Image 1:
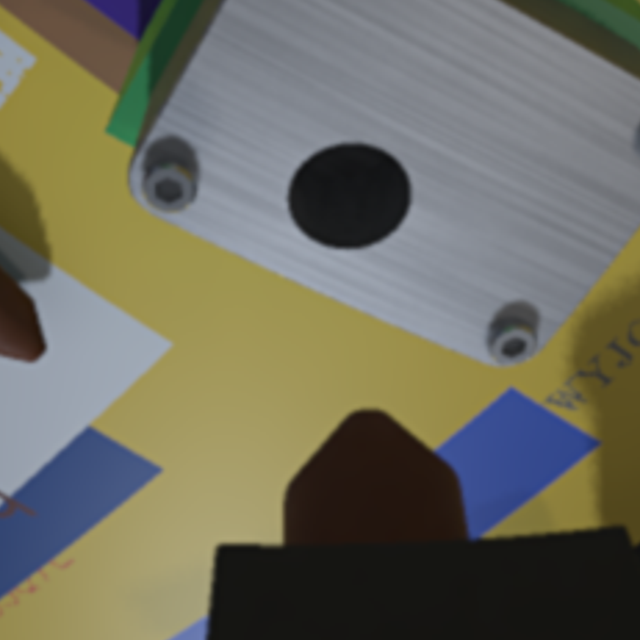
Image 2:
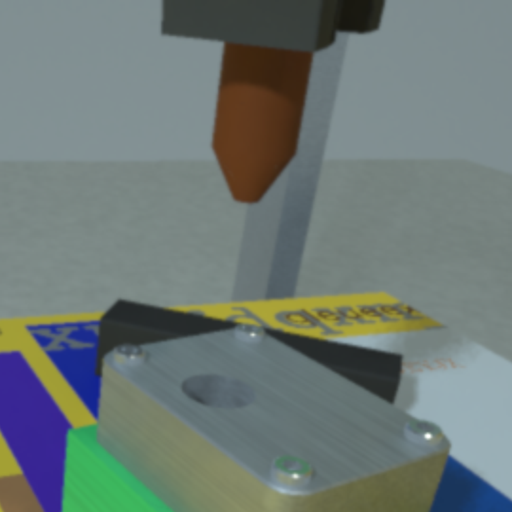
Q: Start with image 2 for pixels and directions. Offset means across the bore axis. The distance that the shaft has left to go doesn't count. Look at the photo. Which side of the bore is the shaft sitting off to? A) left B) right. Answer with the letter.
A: A
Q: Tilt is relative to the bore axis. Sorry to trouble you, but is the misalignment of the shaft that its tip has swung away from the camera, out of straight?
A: Yes
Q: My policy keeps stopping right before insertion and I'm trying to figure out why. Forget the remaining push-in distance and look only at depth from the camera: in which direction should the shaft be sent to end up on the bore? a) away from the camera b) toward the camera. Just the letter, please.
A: a
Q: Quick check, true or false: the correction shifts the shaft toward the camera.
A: False
